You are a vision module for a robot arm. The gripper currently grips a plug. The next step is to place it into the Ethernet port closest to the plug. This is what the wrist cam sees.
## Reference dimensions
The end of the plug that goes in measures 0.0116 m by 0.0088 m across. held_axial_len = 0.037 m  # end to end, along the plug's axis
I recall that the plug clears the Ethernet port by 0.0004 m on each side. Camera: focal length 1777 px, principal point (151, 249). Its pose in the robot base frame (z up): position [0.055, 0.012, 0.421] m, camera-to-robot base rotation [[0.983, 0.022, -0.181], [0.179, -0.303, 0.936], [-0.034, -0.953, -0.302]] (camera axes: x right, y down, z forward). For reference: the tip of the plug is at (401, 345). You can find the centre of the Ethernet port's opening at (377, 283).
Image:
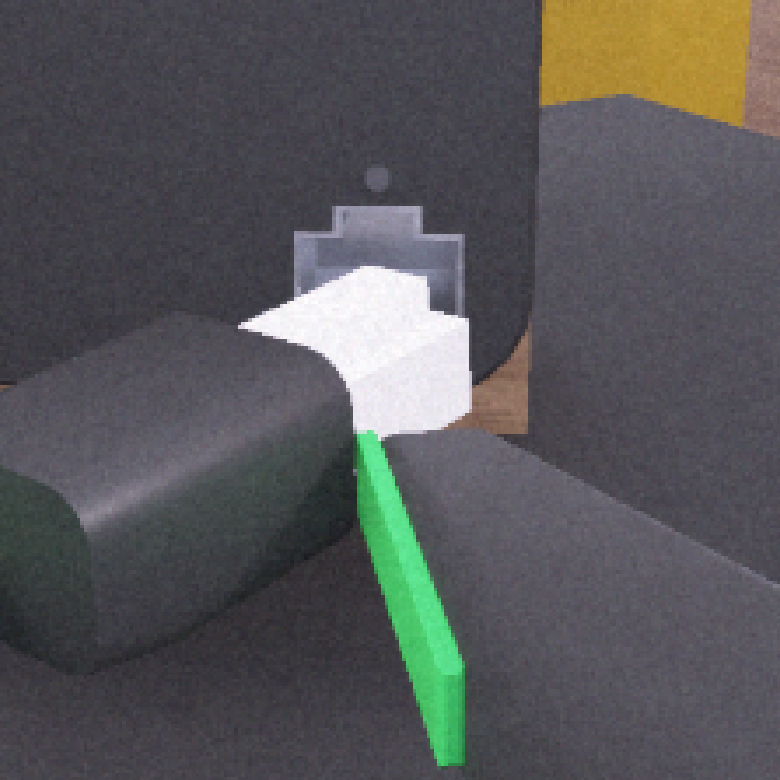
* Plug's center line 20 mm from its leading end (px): (205, 449)
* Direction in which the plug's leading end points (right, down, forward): [0.70, -0.29, 0.66]
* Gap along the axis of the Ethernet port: 18.7 mm
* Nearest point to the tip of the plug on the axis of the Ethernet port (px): (361, 369)
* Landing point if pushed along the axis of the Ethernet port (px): (412, 261)
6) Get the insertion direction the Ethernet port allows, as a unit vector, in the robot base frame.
[0.00, 1.00, 0.00]
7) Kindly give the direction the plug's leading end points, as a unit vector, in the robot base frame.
[0.56, 0.83, 0.05]
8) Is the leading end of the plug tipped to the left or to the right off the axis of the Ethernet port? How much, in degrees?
Right, 33°
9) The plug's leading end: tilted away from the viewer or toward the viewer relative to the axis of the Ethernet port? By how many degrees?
Toward, 9°
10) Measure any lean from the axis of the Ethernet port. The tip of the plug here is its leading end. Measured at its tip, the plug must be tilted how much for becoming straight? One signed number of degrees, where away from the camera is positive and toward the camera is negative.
+9°
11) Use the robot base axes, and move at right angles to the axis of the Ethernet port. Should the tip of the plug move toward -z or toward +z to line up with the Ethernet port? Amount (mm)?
-z, 1.9 mm
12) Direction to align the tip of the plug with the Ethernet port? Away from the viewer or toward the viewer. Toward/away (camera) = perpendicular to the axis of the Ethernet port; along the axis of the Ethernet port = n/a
Away
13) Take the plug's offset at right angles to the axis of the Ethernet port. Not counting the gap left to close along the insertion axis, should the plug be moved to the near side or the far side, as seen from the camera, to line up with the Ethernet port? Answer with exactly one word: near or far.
far
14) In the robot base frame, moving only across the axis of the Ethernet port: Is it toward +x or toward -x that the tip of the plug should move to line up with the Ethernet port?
-x
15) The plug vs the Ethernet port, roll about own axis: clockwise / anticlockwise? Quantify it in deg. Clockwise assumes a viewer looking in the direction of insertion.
Anticlockwise, 1°
